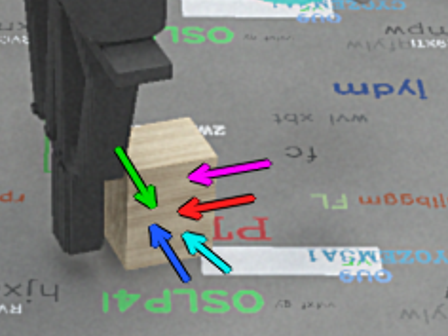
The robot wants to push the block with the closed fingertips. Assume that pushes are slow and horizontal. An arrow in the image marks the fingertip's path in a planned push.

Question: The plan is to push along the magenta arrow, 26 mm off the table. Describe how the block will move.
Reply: It slides along with almost no turn.
